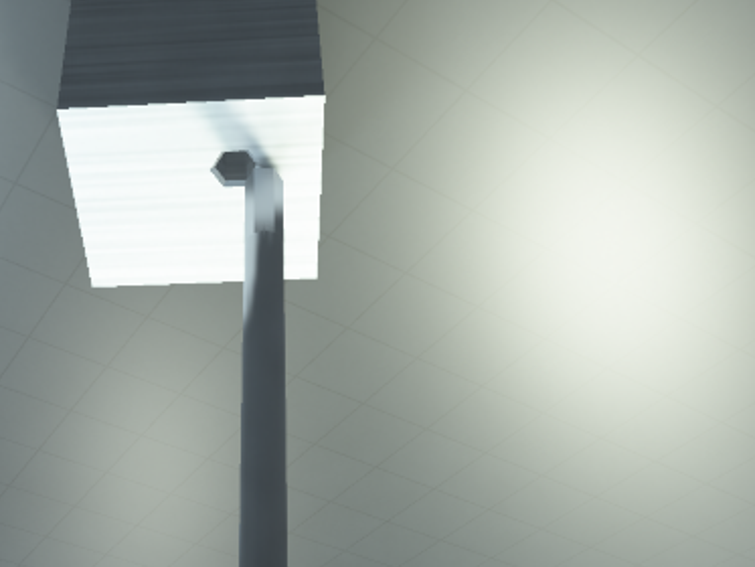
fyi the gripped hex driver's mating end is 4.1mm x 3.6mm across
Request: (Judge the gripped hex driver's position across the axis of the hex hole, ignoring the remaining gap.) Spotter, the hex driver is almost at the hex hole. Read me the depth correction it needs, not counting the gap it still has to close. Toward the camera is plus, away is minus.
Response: +1.5 mm
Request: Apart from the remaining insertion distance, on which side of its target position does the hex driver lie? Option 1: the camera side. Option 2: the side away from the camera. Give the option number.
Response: 2
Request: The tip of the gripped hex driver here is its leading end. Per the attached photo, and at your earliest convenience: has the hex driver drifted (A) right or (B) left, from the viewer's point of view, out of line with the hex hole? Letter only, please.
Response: A
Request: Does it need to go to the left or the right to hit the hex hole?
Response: left
